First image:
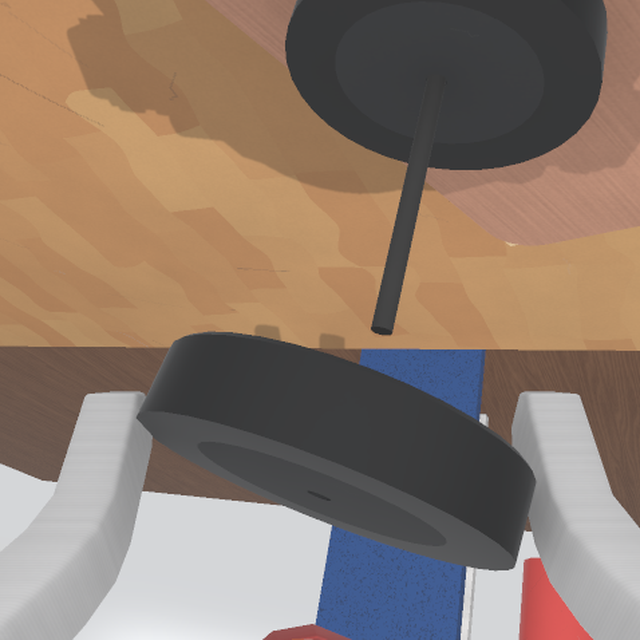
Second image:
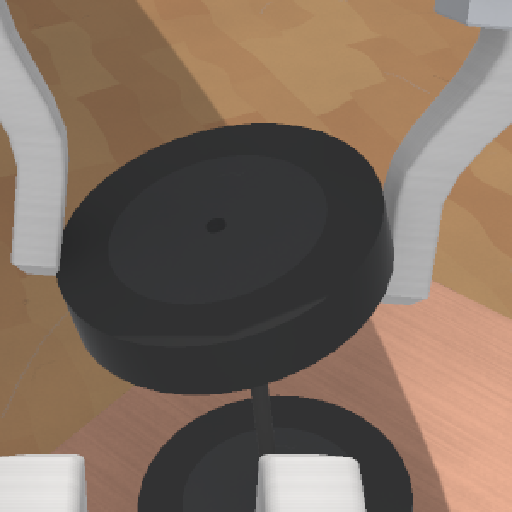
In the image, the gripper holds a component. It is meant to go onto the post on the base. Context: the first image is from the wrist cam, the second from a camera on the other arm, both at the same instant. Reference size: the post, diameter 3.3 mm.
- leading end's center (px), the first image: (346, 420)
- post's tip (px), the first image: (381, 331)
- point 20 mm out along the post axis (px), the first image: (352, 461)
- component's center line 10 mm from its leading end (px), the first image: (322, 485)
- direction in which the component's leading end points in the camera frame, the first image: [0.35, -0.85, 0.40]
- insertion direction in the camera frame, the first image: [0.23, -0.89, 0.40]
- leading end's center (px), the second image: (231, 276)
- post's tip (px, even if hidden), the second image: (251, 326)
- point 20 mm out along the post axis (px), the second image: (240, 241)
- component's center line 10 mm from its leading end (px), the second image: (217, 232)
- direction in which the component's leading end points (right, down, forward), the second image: [0.26, 0.74, 0.62]
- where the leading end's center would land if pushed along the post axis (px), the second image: (239, 334)
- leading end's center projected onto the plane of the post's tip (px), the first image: (366, 332)
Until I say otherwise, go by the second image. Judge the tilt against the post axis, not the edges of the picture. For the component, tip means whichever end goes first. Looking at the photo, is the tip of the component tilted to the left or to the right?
To the right.
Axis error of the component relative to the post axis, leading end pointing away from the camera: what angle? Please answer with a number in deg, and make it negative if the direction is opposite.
-1.0
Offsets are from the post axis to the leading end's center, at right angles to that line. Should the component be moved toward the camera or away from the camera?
away from the camera
